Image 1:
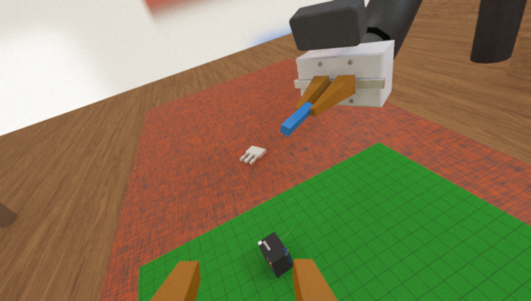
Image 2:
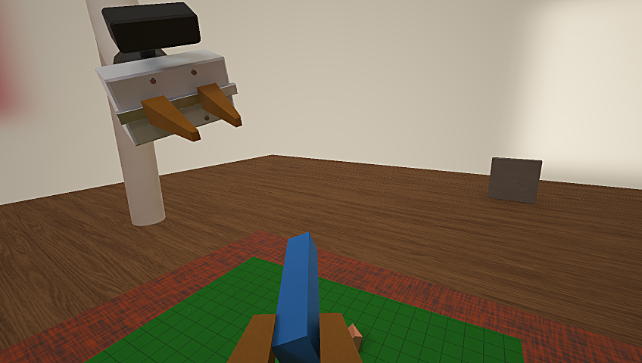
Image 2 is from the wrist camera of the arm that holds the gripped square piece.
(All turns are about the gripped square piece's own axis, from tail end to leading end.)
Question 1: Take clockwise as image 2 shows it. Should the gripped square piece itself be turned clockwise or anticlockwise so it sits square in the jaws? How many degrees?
Clockwise, 21°

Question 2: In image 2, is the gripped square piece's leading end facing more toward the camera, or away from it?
Away
